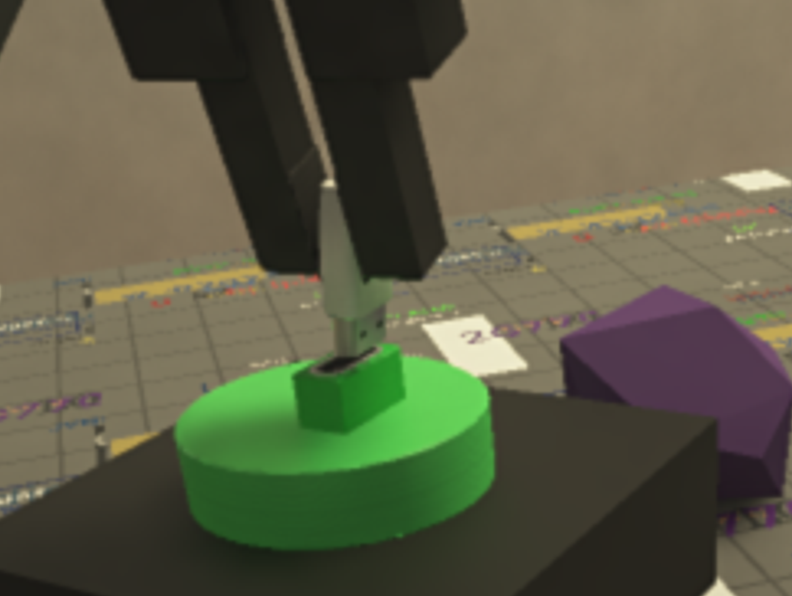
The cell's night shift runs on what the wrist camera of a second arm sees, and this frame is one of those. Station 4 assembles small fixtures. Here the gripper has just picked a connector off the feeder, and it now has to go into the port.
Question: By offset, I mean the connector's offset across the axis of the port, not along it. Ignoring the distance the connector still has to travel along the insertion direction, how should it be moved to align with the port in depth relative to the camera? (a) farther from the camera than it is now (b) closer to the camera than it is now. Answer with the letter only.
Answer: b
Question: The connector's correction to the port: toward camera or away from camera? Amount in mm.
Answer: Toward camera, 5.1 mm.
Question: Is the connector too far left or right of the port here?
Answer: right
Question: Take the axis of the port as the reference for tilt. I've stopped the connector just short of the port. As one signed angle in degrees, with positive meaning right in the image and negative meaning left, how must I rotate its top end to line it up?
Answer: -5°
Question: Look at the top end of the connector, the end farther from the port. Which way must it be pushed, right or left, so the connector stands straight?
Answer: Left
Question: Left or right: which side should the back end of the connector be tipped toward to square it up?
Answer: Left
